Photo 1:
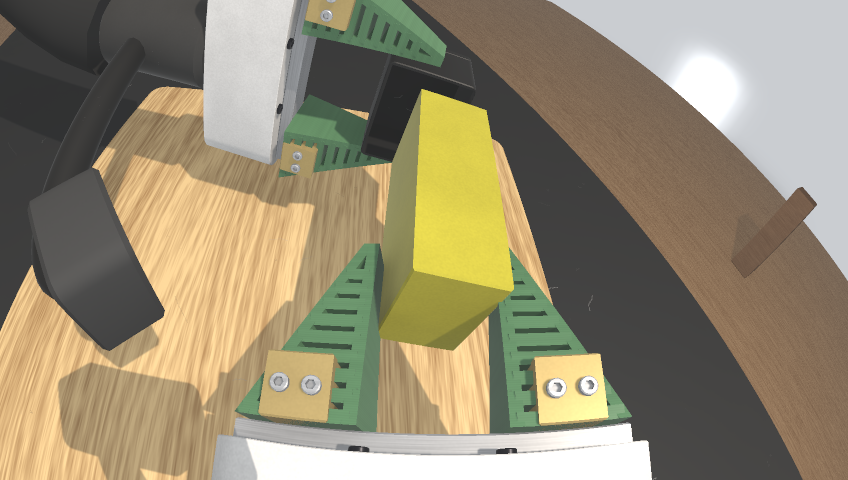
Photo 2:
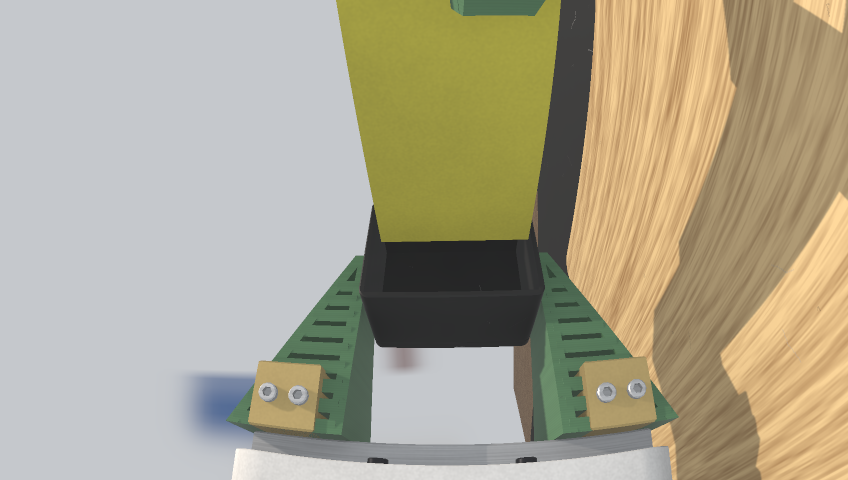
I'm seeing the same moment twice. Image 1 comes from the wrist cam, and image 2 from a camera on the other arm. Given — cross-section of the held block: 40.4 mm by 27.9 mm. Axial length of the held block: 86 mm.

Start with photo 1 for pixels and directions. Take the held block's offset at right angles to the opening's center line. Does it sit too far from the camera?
Yes.
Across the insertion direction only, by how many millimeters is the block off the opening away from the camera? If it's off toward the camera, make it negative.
+4 mm
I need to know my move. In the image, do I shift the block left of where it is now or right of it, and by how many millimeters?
Left of it, 10 mm
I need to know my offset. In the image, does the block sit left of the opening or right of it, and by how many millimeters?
Right of it, 10 mm
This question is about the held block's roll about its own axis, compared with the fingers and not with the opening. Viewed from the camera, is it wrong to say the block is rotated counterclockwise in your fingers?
Yes
